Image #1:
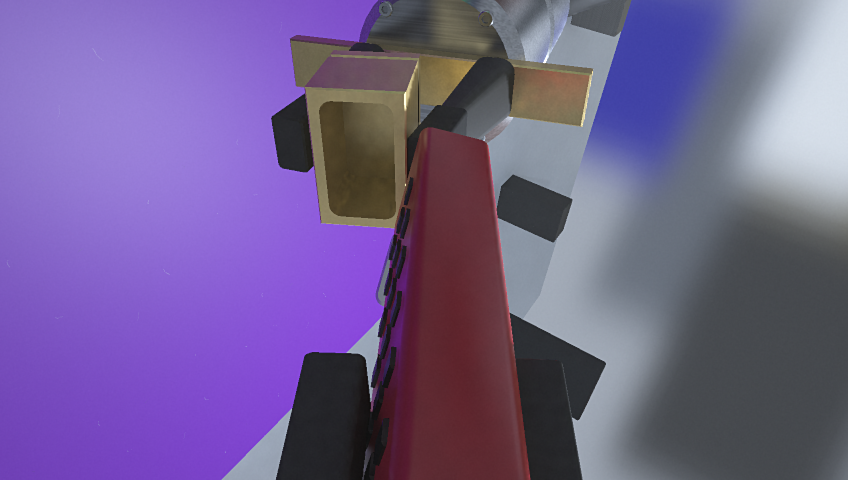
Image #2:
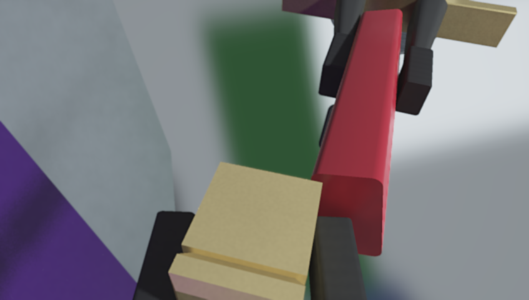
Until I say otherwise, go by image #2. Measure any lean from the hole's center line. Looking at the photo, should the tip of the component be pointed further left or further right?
It should be pointed further right.
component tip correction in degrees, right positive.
4
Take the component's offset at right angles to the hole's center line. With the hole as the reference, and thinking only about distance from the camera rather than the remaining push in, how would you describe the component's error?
Closer to the camera than the target
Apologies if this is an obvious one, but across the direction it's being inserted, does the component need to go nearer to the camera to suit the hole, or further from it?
further
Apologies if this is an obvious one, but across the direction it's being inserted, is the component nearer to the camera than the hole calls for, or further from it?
nearer
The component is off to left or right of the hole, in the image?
Right
